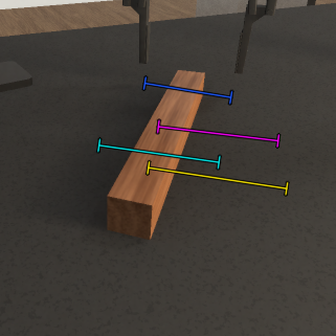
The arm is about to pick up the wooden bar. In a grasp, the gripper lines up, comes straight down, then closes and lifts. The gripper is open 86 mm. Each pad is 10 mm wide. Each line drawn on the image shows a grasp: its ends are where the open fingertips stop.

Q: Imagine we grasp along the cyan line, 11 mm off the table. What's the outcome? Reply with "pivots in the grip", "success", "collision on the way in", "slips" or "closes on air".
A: success
